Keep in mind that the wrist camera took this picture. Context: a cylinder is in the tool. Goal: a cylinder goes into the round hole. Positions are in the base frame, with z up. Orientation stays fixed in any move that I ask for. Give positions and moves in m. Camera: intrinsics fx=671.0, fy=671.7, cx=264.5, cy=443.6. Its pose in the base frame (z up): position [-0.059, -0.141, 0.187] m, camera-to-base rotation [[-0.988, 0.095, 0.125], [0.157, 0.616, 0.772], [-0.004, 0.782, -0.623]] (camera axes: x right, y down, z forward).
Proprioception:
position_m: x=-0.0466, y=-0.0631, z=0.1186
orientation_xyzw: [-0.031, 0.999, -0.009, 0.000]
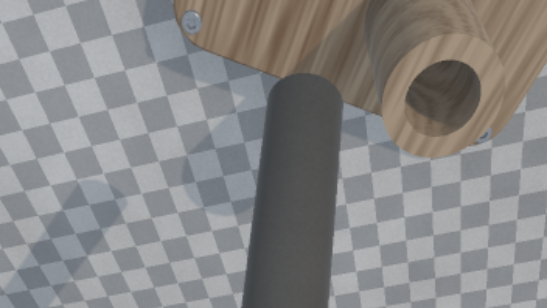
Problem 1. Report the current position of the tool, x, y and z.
x=-0.0466, y=-0.0631, z=0.1186
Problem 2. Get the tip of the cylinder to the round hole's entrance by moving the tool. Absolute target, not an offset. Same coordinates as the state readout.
x=-0.0736, y=-0.0562, z=0.1104
